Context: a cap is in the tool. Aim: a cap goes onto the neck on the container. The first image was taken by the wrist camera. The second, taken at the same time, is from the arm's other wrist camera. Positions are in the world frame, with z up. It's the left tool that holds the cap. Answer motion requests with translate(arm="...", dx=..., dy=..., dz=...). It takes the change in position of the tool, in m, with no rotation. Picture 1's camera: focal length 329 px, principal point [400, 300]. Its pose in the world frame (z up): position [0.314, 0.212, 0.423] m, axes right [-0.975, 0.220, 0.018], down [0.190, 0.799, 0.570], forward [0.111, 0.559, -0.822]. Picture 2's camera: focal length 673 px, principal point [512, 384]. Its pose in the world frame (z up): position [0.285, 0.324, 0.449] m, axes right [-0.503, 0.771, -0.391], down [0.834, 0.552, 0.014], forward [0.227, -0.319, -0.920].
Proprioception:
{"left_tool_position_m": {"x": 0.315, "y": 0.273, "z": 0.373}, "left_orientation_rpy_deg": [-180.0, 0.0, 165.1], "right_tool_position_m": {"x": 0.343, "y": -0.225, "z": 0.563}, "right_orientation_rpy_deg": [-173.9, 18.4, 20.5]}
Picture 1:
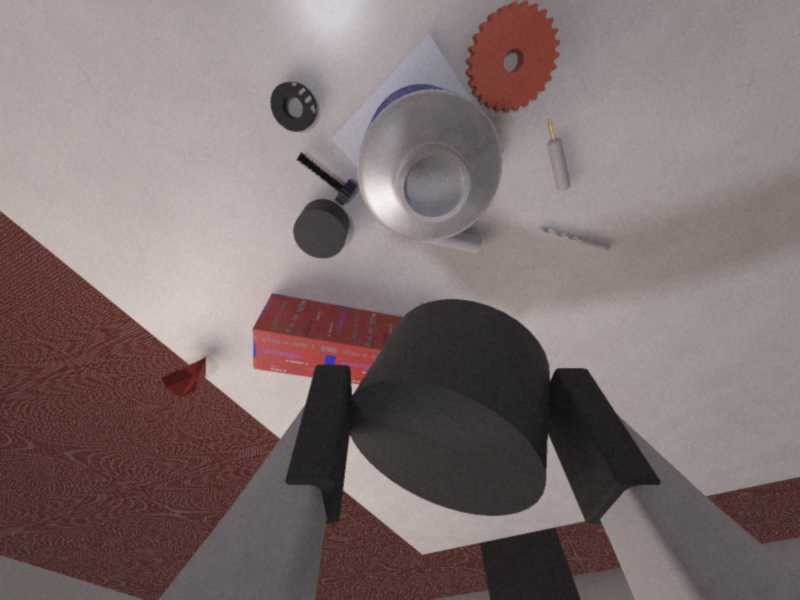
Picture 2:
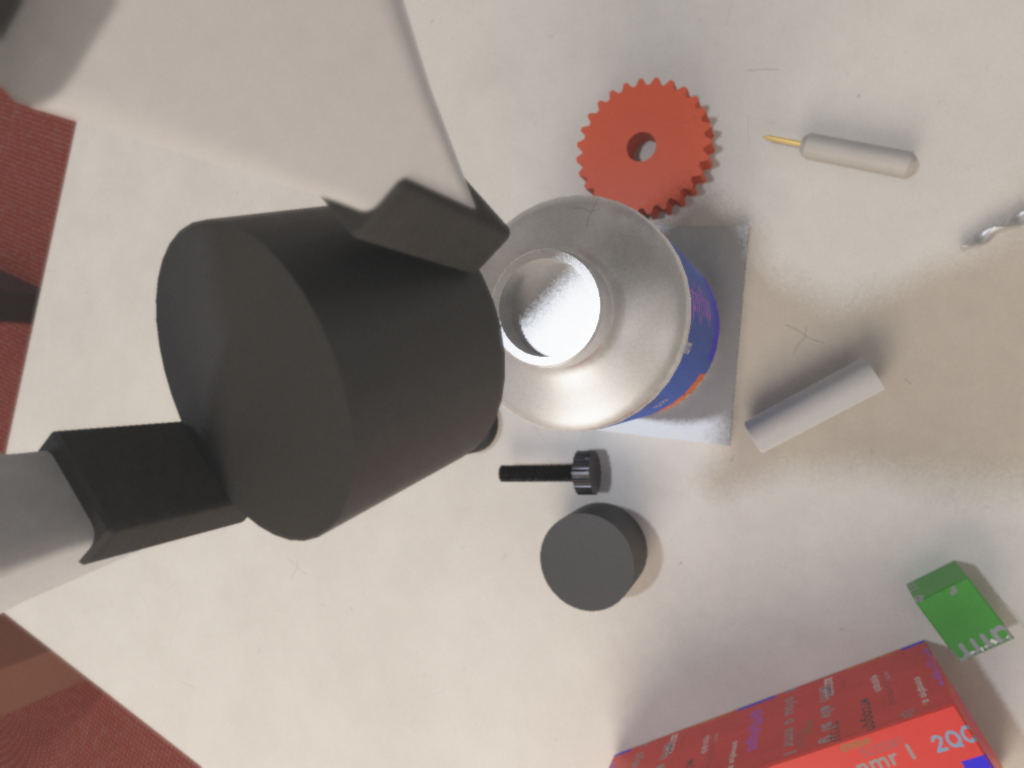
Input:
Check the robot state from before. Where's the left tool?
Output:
{"x": 0.315, "y": 0.273, "z": 0.373}

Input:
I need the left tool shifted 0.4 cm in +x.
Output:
translate(arm="left", dx=0.004, dy=0.000, dz=0.000)

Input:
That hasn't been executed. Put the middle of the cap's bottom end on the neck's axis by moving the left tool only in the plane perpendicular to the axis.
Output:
translate(arm="left", dx=-0.005, dy=-0.017, dz=0.000)
